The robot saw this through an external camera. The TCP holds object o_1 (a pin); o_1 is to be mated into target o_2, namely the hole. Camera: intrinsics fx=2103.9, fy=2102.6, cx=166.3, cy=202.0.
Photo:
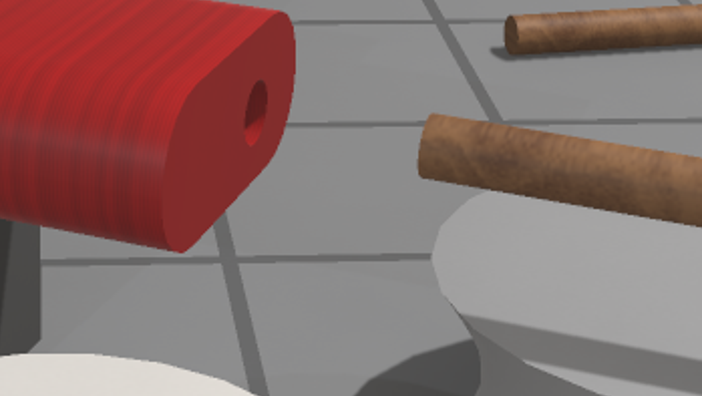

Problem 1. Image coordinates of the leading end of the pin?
(427, 145)
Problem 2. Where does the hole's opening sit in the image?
(256, 112)
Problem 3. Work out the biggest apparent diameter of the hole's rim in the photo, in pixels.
67
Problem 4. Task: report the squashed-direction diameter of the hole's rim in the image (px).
20
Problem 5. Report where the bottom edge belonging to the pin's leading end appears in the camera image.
(421, 178)
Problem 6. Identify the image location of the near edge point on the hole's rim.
(245, 110)
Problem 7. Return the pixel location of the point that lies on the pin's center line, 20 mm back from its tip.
(585, 172)
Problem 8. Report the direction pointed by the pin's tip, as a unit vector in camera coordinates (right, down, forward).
[-0.93, -0.17, 0.33]
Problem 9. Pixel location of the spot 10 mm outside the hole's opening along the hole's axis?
(330, 124)
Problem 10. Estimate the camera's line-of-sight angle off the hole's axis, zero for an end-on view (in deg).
72.4
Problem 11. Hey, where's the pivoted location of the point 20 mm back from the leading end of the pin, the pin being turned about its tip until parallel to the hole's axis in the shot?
(585, 172)
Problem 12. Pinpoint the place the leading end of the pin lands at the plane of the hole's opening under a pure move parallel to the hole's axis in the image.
(257, 117)
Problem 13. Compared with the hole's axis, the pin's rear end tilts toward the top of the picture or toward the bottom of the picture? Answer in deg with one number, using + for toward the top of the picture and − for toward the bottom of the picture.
-0.2
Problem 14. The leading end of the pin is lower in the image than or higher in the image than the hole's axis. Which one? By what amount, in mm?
0.6 mm lower
